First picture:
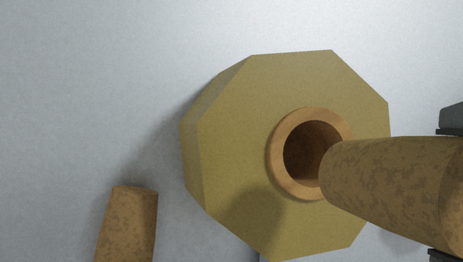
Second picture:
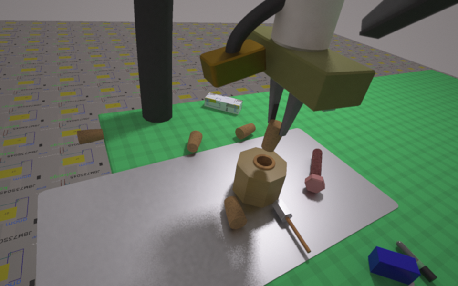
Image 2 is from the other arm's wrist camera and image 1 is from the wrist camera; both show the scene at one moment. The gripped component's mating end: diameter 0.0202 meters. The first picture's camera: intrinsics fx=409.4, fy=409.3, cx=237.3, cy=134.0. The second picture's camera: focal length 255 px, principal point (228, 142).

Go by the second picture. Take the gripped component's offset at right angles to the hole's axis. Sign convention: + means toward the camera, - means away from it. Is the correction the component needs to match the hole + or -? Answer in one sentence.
The correction is -.
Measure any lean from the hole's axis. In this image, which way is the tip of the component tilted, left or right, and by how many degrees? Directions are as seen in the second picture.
Left, 8 degrees
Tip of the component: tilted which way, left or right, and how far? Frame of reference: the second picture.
8° to the left
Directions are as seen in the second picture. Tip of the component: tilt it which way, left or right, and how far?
8° to the right
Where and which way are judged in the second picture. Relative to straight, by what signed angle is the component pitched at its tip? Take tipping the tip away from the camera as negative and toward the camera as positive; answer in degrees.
+7°
